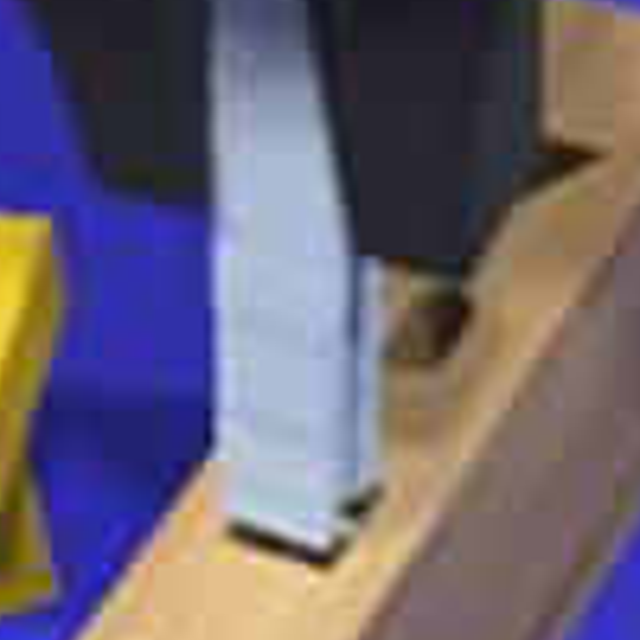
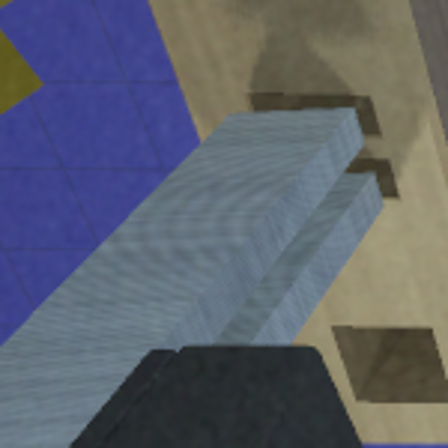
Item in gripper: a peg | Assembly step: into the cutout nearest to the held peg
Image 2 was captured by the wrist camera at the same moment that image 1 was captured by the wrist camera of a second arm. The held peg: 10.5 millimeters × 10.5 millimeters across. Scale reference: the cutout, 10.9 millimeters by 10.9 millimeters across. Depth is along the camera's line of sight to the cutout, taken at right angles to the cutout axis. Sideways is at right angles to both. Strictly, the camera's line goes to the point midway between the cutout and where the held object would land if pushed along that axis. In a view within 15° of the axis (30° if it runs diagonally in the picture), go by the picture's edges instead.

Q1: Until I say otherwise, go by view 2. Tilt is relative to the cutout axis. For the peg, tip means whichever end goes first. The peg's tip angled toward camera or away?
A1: away
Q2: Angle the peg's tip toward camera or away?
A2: toward
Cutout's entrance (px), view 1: (302, 513)
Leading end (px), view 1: (298, 497)
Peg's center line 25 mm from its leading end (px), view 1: (299, 298)
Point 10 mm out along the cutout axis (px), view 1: (290, 435)
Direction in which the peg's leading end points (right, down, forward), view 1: [-0.10, 0.62, 0.77]
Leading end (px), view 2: (311, 158)
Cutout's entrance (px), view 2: (324, 148)
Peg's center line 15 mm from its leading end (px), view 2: (240, 245)
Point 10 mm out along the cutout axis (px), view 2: (267, 205)
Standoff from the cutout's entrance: 2 mm
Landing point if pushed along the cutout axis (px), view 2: (321, 147)
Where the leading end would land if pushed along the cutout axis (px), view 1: (300, 512)
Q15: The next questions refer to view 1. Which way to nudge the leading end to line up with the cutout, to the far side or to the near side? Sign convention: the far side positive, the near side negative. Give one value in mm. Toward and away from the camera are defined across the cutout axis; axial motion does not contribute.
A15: 0
